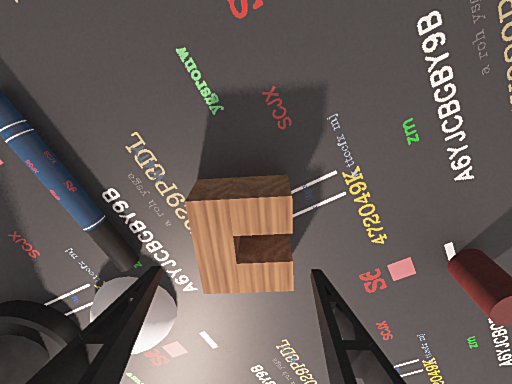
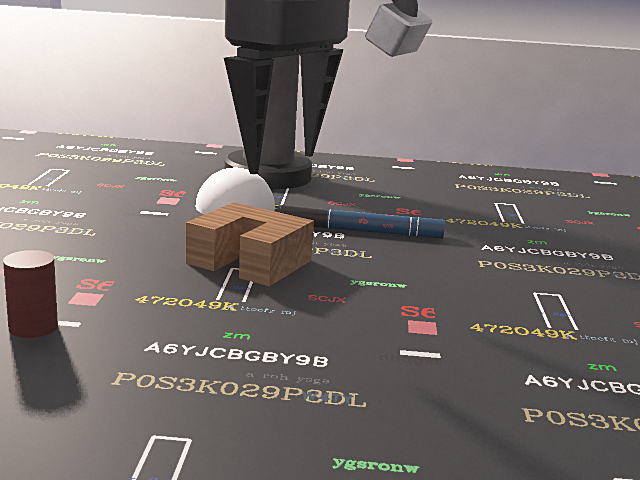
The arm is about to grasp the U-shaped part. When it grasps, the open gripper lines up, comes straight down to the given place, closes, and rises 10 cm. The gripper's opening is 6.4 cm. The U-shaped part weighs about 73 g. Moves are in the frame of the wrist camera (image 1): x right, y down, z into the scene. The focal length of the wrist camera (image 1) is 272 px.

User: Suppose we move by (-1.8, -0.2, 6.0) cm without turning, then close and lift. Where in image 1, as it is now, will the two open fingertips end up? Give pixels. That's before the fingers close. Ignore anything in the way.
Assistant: (166, 241) and (264, 242)

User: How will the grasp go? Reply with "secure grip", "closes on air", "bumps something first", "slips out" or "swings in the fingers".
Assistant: secure grip
